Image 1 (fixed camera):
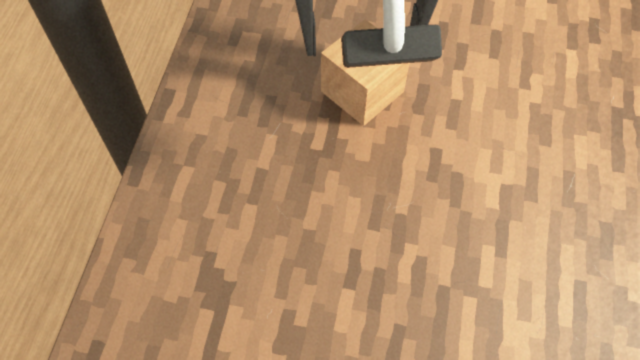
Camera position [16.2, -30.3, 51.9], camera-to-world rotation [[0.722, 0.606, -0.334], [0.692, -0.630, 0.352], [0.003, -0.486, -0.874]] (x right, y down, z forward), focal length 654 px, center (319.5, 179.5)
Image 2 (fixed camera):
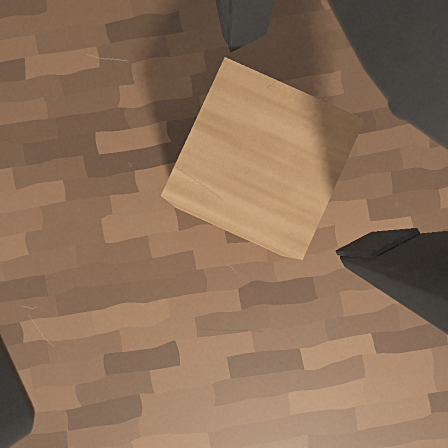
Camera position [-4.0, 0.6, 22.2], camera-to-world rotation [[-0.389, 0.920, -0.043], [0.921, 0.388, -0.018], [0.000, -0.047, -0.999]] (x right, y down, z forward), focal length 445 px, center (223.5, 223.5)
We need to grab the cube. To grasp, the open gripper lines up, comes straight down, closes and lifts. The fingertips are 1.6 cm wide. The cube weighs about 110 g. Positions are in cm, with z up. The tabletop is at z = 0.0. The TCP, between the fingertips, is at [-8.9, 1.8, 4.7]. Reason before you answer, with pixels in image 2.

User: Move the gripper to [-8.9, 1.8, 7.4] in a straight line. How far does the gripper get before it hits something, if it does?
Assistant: Path of the gripper's tip: [300, 141] to [314, 122]
Height above the table: 4.7 cm to 7.4 cm
Nothing is in the way.
Answer: All the way
